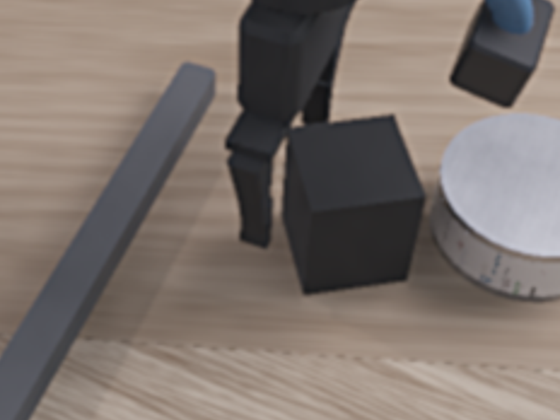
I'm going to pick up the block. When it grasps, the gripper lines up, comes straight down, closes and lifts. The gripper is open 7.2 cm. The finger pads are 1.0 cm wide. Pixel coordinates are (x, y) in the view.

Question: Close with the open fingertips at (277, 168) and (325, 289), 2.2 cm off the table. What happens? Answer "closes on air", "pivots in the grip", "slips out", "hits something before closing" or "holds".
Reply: holds
